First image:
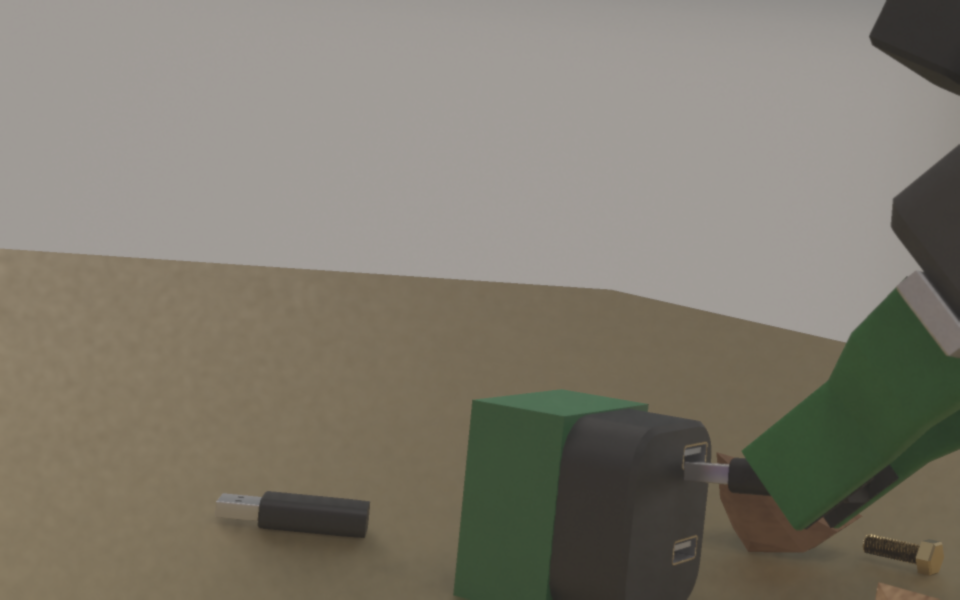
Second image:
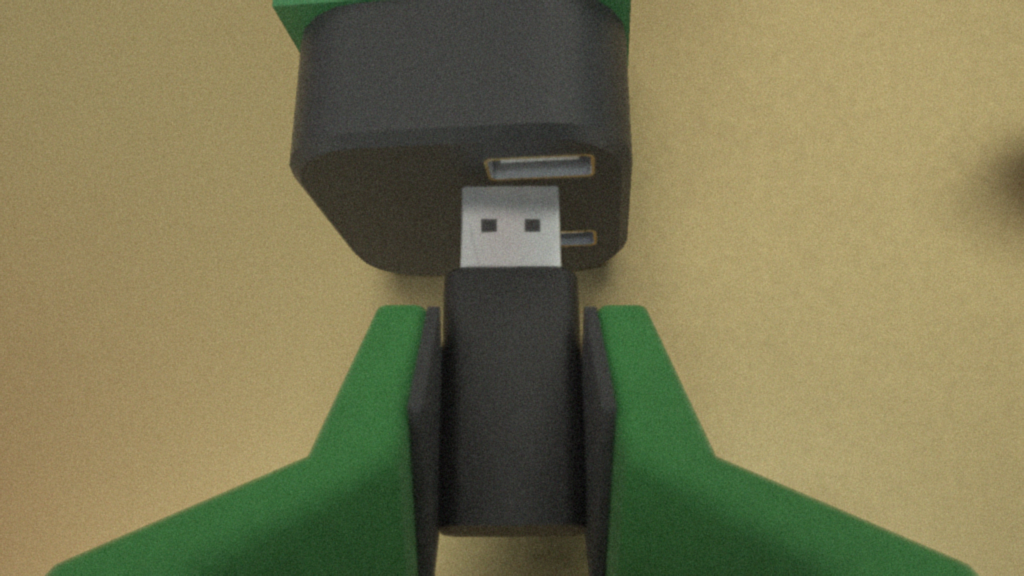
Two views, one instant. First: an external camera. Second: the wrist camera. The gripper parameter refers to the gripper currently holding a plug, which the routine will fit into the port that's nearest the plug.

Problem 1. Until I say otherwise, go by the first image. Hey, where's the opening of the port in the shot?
(694, 455)
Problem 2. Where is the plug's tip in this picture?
(693, 471)
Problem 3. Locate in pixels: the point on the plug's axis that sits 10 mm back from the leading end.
(732, 474)
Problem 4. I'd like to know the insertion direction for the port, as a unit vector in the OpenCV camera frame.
[-0.85, -0.12, 0.52]
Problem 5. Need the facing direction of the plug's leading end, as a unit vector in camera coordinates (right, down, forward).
[-0.86, -0.02, 0.51]
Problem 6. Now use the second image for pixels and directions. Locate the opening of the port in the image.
(540, 167)
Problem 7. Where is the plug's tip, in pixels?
(510, 194)
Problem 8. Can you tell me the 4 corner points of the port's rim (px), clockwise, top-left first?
(486, 160), (590, 155), (591, 174), (492, 179)
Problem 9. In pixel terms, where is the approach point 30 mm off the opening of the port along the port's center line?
(542, 409)
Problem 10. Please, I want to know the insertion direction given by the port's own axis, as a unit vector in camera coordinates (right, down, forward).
[0.00, -0.95, 0.32]
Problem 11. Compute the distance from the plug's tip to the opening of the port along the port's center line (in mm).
1.9
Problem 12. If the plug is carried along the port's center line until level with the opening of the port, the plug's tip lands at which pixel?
(510, 180)
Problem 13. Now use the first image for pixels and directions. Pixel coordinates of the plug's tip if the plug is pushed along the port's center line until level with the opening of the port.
(686, 470)
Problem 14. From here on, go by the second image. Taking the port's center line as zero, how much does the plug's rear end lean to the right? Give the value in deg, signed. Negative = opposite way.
0.5
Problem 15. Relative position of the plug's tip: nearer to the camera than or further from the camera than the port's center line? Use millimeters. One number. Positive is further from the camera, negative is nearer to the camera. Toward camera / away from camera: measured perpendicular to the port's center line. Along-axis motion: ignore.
3.6
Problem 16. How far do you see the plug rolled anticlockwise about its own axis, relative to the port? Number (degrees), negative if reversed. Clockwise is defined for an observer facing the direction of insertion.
-6.0
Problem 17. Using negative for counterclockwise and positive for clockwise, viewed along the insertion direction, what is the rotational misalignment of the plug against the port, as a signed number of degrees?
+6.0°
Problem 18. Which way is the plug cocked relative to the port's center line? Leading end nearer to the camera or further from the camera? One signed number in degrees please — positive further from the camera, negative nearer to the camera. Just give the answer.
5.7
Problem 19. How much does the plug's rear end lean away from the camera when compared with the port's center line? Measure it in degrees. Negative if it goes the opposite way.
-5.7
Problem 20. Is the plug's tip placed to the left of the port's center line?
yes
